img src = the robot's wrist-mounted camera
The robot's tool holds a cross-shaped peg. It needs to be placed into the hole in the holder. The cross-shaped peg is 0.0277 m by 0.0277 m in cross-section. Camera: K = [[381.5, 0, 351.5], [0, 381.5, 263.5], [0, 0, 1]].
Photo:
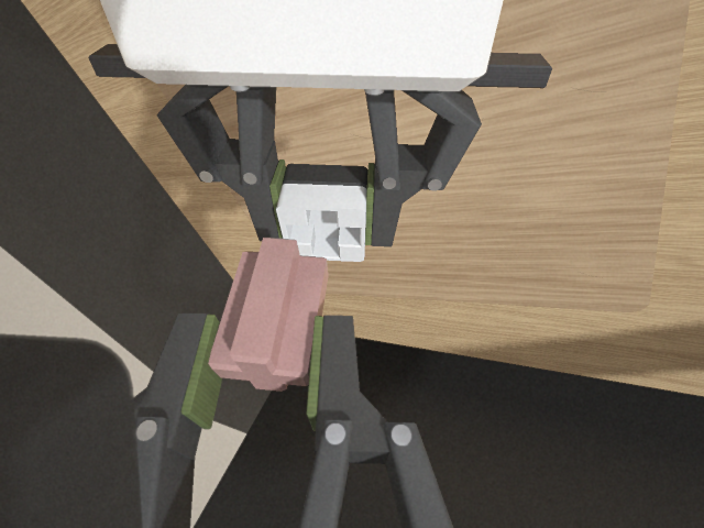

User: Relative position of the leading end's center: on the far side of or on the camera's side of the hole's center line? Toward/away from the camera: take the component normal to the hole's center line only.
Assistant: camera's side
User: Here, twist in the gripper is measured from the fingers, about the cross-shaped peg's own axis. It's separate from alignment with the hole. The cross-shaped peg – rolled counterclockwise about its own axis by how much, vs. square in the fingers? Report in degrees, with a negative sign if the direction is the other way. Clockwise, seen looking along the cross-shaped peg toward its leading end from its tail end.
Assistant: 0
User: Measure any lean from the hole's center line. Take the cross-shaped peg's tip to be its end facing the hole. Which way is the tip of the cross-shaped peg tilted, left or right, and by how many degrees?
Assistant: Right, 2 degrees
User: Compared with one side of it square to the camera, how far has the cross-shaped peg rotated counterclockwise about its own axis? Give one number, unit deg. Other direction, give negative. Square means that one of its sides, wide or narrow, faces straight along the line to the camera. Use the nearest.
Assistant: 16
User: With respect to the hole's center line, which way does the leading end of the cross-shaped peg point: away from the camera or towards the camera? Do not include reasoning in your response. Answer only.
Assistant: towards
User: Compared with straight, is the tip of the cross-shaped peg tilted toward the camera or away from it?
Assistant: The tip is tilted 2° toward the camera.
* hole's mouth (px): (323, 236)
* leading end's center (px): (287, 261)
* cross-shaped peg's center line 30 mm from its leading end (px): (267, 345)
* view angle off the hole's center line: 52°
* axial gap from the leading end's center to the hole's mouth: 18 mm
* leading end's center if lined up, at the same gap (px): (318, 276)
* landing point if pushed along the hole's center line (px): (295, 219)
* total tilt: 3°
